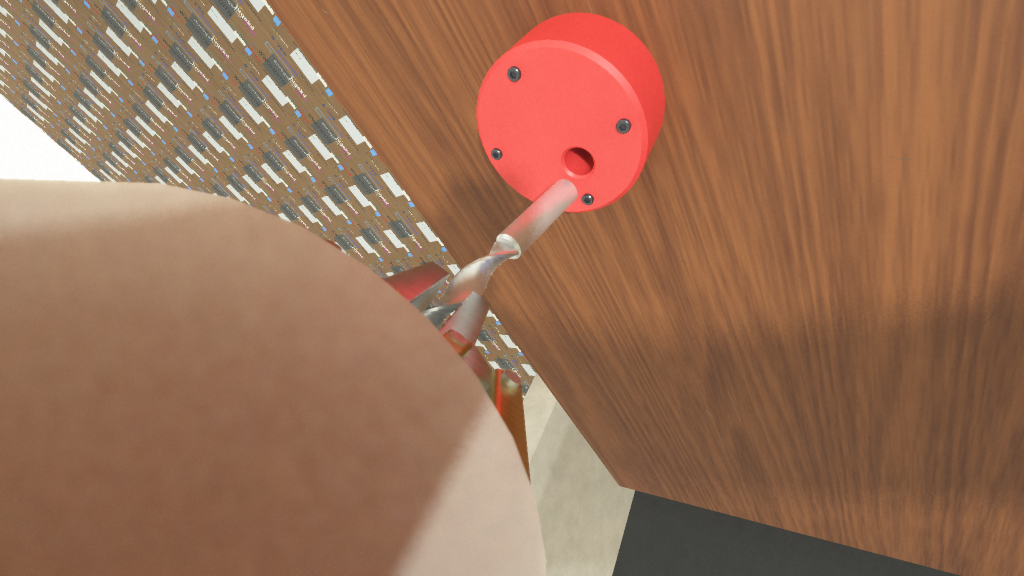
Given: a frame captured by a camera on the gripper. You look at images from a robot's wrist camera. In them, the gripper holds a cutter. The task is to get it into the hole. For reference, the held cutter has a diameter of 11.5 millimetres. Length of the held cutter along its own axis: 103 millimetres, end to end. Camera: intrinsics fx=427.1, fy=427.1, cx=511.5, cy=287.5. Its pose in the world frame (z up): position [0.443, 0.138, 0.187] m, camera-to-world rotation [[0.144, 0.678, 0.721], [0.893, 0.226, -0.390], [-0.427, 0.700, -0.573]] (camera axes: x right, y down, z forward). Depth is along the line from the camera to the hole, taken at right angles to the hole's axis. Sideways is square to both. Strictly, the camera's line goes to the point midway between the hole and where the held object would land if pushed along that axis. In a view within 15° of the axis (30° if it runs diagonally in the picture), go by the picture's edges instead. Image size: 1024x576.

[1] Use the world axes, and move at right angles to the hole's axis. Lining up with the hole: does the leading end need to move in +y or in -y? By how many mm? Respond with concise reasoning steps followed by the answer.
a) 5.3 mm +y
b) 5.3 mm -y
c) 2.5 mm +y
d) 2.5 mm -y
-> Move right ≈ -2.2 mm, along [0.50, 0.87, 0.00]
Move away from the camera ≈ -8.8 mm, along [0.87, -0.50, 0.00]
y: -2.2 × 0.87 + -8.8 × -0.5 = 2.5 mm
Final answer: c
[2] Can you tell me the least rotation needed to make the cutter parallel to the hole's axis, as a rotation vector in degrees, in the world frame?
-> [-8, 4, 0]
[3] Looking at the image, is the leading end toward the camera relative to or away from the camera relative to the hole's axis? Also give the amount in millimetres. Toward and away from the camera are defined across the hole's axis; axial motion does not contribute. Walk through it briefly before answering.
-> Leading end at [567, 190], hole at [577, 163]
Gap along the axis ≈ 8.0 mm
Pushed straight in, it lands at [573, 179]
Its miss has a component of 16.5 px away from the camera
Scale that way ≈ 1.88 px/mm
Offset = 16.5 / 1.88 = 8.8 mm
Final answer: Away, 8.8 mm
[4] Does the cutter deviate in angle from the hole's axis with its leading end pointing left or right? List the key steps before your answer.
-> Leading end at [567, 190]
50 mm back along its center line: [500, 253]
If it were straight, that would be at [519, 266]
The difference has a component of 22.5 px left
At about 2.7 px/mm, that's 22.5 / 2.7 = 8.3 mm
Its back end leans asin(8.3 / 50) = 10° that way, so its leading end points right
Final answer: Right
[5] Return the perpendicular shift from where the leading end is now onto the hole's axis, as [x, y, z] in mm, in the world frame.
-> [-8.7, 2.5, 0.0]
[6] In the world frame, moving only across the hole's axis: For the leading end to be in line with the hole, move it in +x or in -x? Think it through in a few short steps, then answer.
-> Move right ≈ -2.2 mm, along [0.50, 0.87, 0.00]
Move away from the camera ≈ -8.8 mm, along [0.87, -0.50, 0.00]
x: -2.2 × 0.5 + -8.8 × 0.87 = -8.8 mm
Final answer: -x
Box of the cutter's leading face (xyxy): [557, 180, 576, 199]
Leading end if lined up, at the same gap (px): [571, 173]
